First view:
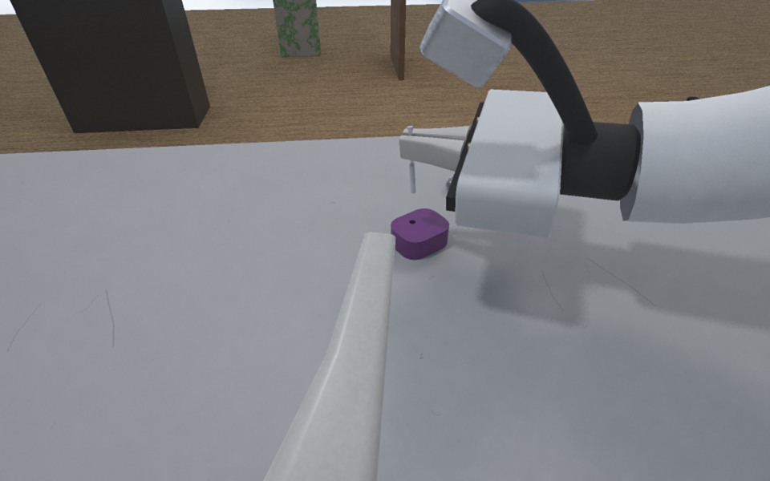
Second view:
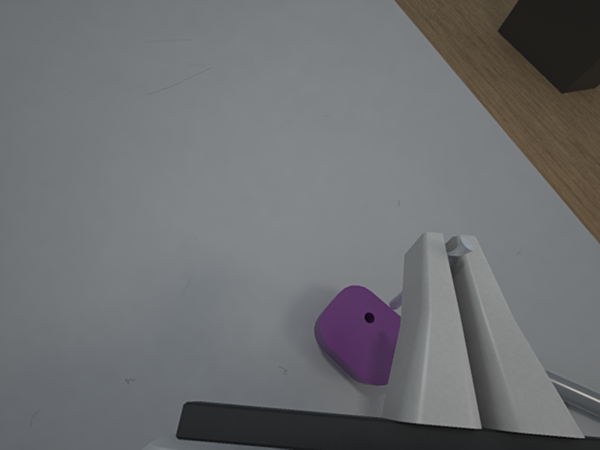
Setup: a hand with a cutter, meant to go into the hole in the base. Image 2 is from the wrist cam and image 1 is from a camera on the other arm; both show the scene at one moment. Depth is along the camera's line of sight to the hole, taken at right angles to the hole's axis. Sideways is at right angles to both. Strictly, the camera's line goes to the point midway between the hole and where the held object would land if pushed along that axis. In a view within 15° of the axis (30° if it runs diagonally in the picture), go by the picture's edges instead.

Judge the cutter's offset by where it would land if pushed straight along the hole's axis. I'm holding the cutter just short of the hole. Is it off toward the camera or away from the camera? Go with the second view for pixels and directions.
It's off away from the camera.

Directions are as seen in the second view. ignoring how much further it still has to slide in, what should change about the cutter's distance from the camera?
make it closer

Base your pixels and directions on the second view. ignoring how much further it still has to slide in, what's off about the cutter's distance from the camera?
it's too far

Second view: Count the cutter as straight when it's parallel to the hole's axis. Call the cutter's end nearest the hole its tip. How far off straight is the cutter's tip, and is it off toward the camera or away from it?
2°, away from the camera

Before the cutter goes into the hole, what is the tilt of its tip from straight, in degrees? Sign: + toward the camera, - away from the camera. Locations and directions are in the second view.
-2°

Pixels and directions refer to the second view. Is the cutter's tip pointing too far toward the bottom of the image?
Yes

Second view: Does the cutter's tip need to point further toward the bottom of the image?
No

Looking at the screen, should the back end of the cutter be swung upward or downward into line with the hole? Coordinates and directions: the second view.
downward
